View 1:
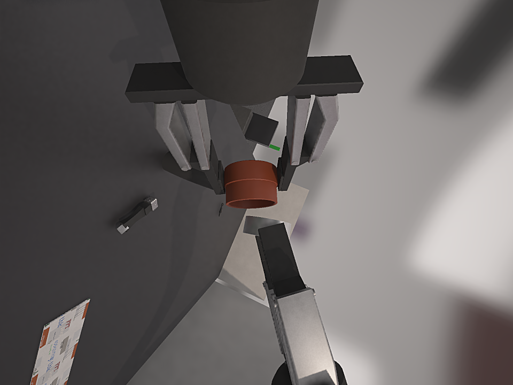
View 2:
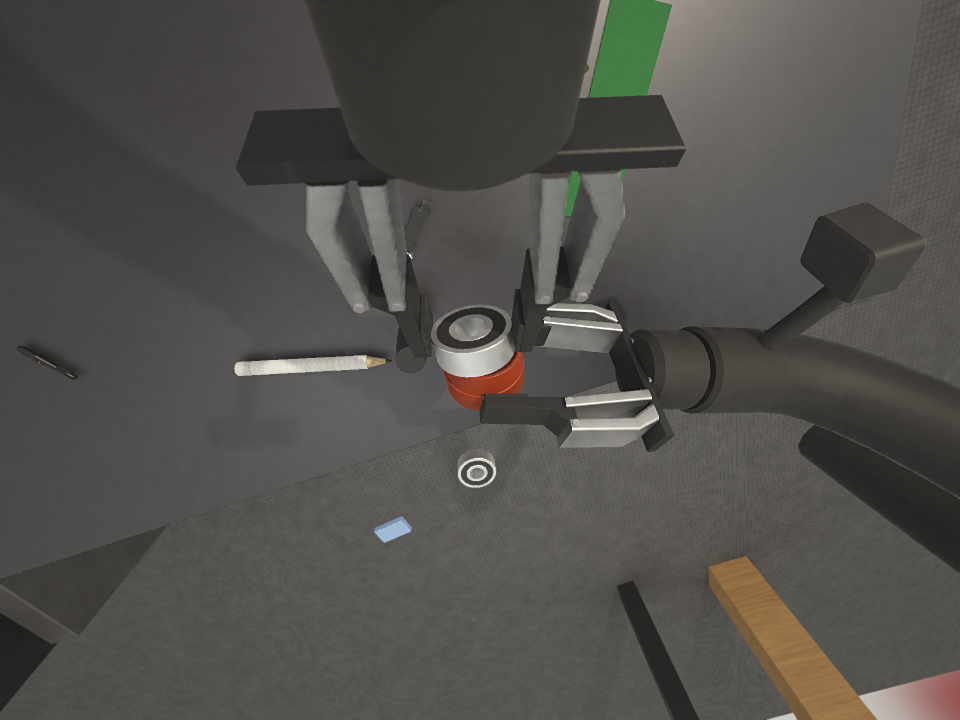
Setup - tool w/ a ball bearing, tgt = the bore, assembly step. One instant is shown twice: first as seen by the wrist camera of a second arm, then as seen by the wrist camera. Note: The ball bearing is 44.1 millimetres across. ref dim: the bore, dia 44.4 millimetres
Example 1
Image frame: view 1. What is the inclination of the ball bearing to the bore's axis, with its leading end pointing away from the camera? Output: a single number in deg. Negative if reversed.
-3
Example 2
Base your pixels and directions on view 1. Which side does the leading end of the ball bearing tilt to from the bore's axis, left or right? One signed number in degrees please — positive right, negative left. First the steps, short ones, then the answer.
Leading end at (268, 220)
10 mm back along its center line: (266, 230)
If it were straight, that would be at (268, 230)
The difference has a component of 2.2 px left
At about 1.05 px/mm, that's 2.2 / 1.05 = 2.1 mm
Its tail end leans asin(2.1 / 10) = 12° that way, so its leading end points right
Answer: 12
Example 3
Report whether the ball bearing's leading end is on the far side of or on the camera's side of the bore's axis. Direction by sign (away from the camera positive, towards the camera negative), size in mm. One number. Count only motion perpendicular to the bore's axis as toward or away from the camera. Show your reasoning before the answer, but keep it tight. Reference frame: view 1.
View 1: leading end at (268, 220), bore at (251, 204)
View 2: leading end at (475, 350), bore at (481, 345)
Let g be the gap along the axis, d the offset away from view 1's camera, and s the offset to the right in view 1
s ≈ 15.4 mm
In view 1 it looks 15.6 mm out along the axis: 0.98 g + 0.18 d - 0.01 s = 15.6
In view 2 it looks -3.4 mm across the axis (right is positive): -1.0 d + 0.04 s = -3.4
Solving: g = 15.3 mm, d = 4.0 mm
Answer: 4.0
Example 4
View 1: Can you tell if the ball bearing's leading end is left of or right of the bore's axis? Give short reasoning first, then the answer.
Leading end at (268, 220), bore at (251, 204)
Gap along the axis ≈ 15.3 mm
Pushed straight in, it lands at (267, 204)
Its miss has a component of 15.8 px right
Scale that way ≈ 1.03 px/mm
Offset = 15.8 / 1.03 = 15.3 mm
Answer: right
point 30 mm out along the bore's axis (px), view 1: (252, 236)
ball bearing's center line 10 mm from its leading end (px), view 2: (472, 335)
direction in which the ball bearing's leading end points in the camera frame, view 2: [0.15, 0.76, 0.64]
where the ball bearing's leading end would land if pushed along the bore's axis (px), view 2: (477, 366)
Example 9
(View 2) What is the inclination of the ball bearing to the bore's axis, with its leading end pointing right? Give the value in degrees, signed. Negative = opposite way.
3
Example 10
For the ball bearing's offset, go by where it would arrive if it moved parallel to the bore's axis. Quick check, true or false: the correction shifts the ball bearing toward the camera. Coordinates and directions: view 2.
False
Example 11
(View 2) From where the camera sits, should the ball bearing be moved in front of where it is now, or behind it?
behind
